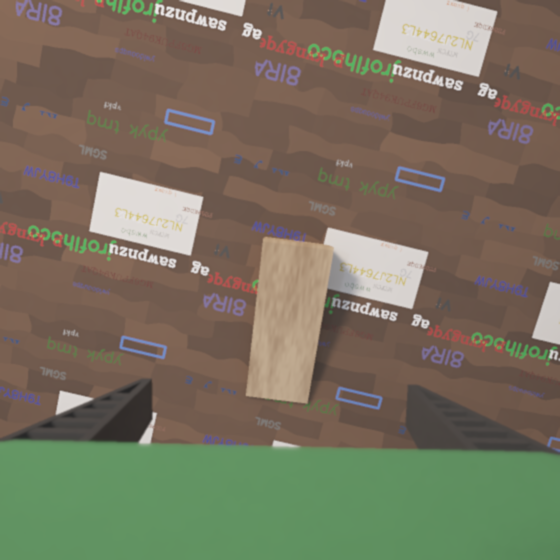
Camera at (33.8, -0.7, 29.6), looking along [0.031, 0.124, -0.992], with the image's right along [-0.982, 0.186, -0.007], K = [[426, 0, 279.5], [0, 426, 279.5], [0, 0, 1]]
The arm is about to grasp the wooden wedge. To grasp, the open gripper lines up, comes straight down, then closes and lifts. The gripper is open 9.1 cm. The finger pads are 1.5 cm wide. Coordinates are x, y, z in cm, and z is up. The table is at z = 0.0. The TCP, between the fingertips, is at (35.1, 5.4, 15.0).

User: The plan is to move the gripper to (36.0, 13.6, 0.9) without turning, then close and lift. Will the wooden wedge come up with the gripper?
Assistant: No.

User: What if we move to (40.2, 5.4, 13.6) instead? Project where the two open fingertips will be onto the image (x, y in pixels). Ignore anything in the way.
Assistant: (39, 406) and (268, 411)

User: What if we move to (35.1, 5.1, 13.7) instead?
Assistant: (161, 377) and (395, 382)
